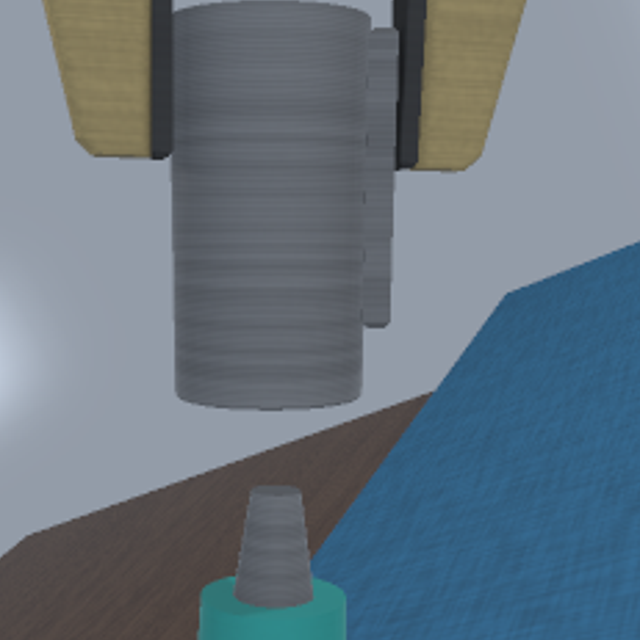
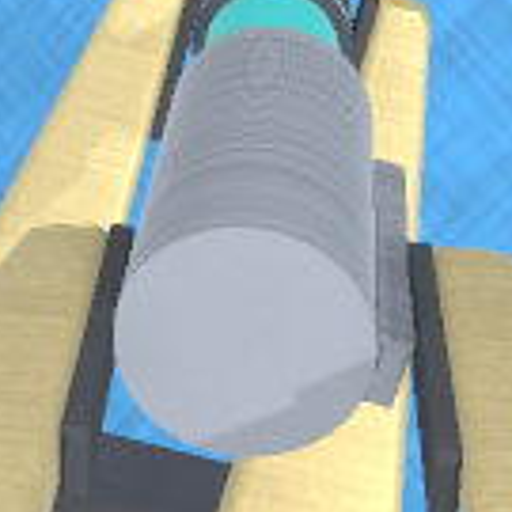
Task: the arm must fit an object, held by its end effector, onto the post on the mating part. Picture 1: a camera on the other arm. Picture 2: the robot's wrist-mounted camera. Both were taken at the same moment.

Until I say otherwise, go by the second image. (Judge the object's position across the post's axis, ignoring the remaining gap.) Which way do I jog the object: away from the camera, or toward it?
away
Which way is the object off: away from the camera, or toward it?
toward
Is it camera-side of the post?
Yes.
